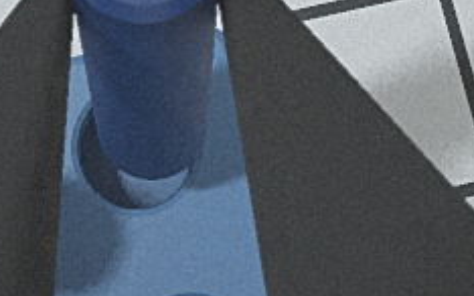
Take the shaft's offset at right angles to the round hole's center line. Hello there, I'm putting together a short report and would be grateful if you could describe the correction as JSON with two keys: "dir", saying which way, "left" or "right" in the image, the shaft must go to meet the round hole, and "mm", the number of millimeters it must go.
{"dir": "left", "mm": 2.0}

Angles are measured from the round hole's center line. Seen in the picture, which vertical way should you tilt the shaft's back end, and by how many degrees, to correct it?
Down, 10.8°

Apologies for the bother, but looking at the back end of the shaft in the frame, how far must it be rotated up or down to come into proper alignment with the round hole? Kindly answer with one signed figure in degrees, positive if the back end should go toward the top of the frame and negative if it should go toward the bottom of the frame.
-10.8°

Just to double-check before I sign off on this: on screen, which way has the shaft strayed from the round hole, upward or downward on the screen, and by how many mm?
Upward, 2.5 mm

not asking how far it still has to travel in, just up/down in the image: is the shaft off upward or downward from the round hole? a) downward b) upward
b
